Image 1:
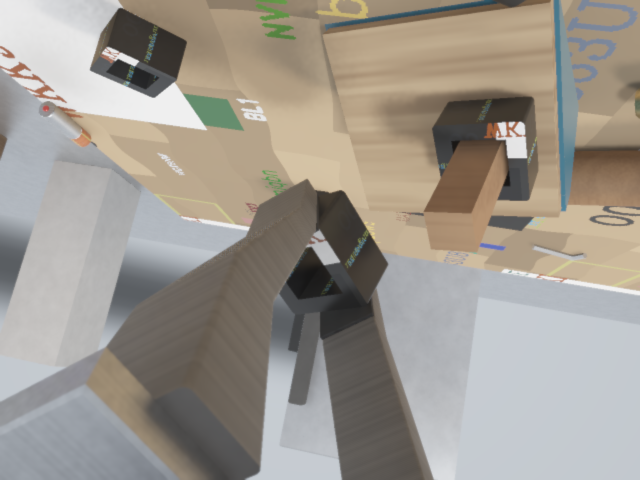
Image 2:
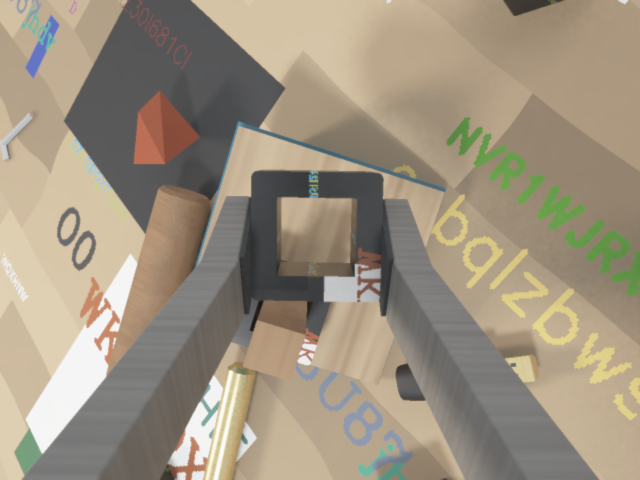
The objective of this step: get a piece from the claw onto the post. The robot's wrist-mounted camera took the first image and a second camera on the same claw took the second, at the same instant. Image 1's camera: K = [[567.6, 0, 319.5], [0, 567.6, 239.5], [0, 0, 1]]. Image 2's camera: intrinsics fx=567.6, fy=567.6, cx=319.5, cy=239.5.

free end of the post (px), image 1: (450,232)
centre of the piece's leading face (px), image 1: (329,236)
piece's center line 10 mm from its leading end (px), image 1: (316,257)
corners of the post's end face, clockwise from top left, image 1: (423,211), (471,213), (477,252), (430,249)
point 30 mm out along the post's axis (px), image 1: (417,304)
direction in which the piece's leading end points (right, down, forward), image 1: [0.42, -0.61, 0.67]
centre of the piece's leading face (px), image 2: (316,228)
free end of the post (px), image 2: (274,350)
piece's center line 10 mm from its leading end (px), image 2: (316,233)
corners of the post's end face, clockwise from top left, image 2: (257,320), (305,335), (290,381), (242,366)
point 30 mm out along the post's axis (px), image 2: (264,396)
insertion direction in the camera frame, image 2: [-0.01, -0.14, 0.99]
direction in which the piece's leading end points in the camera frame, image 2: [-0.01, -0.14, 0.99]
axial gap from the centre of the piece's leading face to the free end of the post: 0.0061 m
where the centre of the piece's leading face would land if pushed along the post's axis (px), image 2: (316,225)
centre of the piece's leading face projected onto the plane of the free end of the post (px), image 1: (337,225)

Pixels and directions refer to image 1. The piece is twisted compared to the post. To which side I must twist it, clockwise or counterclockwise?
Clockwise

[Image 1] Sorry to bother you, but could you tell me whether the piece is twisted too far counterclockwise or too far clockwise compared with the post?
Counterclockwise

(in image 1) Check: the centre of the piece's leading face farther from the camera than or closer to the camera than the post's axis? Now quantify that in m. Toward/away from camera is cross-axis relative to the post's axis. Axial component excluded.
0.0200 m farther

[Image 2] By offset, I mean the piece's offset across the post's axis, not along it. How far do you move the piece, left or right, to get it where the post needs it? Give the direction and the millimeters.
11.5 mm left

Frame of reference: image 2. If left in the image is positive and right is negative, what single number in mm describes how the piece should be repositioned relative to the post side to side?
+11.5 mm

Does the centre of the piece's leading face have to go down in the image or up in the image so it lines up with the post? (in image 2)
down

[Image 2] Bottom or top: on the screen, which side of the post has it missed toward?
top
